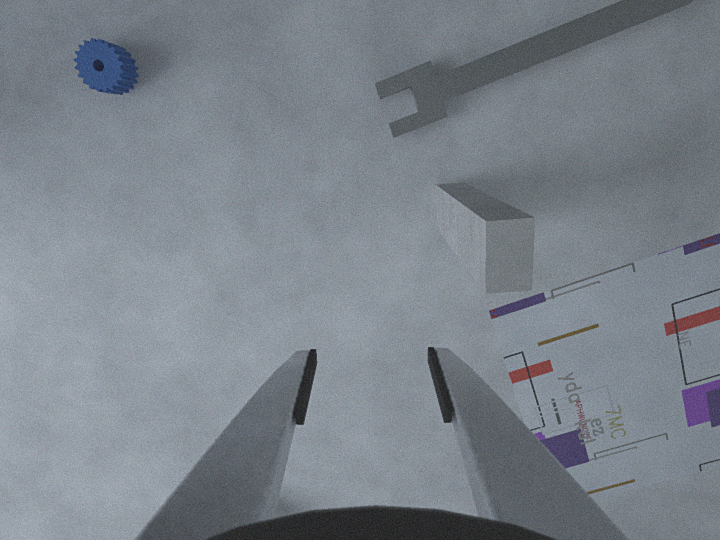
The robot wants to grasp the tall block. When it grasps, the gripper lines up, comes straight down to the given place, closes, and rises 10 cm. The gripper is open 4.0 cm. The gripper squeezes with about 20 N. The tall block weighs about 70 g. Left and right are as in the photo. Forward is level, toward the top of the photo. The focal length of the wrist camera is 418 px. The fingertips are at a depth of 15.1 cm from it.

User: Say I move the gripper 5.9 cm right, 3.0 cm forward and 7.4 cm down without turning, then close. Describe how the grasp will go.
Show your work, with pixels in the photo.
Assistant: Open fingertips: [447, 231] and [526, 229]
Their height above the table: 8.6 cm
Way in: clear.
The fingers overlap it by 4.4 cm from their tips.
Width at the pads: 1.9 cm
Once gripped, the pads press on it head-on.
Weight: about 70 g
Center of mass: [471, 224], 0.2 cm horizontally from the middle of where it's gripped
The pads can hold that.
Answer: It's held firmly, and lifts cleanly.

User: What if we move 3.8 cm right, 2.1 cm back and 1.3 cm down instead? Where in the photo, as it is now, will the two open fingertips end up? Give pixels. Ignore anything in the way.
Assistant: [416, 385] and [514, 384]

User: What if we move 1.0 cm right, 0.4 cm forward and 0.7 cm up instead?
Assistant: [343, 355] and [460, 353]
